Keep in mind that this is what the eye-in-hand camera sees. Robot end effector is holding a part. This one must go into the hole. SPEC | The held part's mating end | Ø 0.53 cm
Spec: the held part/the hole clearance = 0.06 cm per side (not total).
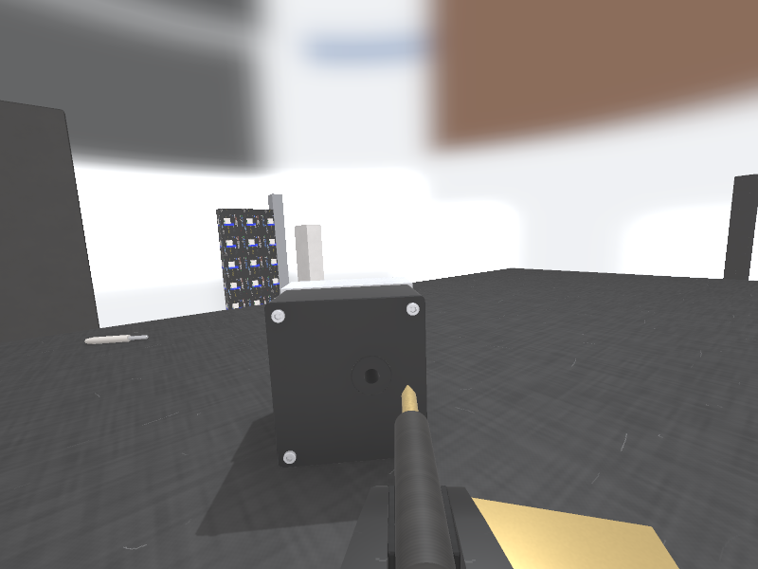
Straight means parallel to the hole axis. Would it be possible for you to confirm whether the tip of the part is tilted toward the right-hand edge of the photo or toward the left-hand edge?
It is tilted toward the right-hand edge.

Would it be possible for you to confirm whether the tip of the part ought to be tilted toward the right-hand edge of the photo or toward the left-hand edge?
It ought to be tilted toward the left-hand edge.

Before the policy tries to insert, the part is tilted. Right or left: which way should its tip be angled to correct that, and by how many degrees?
Left, 7 degrees

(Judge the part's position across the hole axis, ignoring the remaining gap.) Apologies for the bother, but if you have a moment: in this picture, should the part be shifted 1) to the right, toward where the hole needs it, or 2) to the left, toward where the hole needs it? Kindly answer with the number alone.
2
